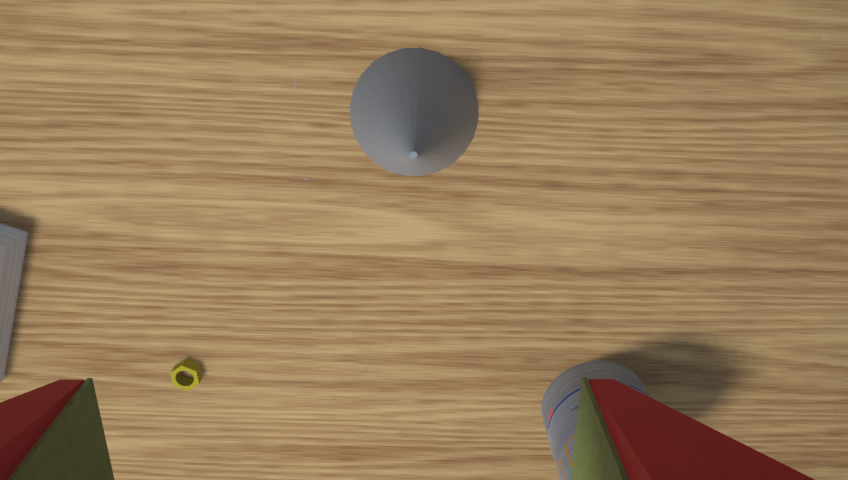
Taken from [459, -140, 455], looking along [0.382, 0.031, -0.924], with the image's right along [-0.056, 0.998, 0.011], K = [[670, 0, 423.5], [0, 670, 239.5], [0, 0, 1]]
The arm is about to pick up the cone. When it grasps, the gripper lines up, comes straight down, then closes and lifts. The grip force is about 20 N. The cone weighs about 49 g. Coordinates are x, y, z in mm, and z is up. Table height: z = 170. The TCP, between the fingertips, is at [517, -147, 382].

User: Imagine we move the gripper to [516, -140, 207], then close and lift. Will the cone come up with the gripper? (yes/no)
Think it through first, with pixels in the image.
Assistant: Open fingertips: [324, 126] and [493, 126]
Their height above the table: 37 mm
Way in: clear.
The fingers overlap it by 29 mm from their tips.
Width at the pads: 25 mm
Once gripped, the pads press on it about 20° from head-on.
Weight: about 49 g
Center of mass: [414, 123], 2 mm horizontally from the middle of where it's gripped
The pads can hold that.
Answer: yes

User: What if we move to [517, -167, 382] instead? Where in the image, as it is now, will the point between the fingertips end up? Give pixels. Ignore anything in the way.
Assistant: [187, 426]

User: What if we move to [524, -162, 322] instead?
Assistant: [298, 279]
